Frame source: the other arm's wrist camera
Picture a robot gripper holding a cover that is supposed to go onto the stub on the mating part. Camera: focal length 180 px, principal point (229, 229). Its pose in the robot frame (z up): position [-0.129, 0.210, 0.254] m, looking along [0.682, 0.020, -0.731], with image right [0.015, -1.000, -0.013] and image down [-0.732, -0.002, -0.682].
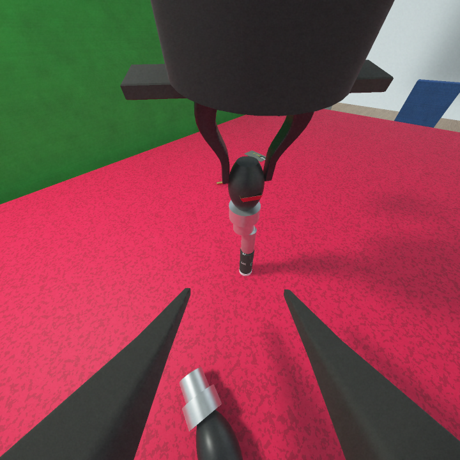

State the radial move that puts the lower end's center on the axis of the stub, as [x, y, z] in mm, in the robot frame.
[0.3, -6.3, 0.0]
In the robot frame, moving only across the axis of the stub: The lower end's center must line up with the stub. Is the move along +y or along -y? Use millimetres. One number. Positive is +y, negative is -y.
-6.3
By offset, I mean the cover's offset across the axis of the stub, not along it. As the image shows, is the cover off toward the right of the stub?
No
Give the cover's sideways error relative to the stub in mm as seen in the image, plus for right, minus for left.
-6.3 mm
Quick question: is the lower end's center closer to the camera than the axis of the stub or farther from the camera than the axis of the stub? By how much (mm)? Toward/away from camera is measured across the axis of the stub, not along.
1.0 mm closer
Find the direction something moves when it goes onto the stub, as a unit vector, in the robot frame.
[0.00, 0.00, -1.00]
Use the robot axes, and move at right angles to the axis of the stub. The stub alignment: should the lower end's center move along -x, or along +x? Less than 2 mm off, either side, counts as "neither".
neither
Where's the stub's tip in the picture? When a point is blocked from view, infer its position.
(249, 227)
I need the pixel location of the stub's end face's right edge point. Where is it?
(255, 228)
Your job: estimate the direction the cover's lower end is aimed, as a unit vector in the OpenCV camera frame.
[0.02, 0.66, 0.75]
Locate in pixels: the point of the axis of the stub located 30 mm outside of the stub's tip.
(251, 205)
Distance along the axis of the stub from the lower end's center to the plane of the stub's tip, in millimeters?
0.4 mm
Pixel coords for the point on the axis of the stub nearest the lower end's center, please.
(249, 227)
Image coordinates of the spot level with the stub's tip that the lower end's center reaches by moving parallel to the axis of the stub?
(243, 228)
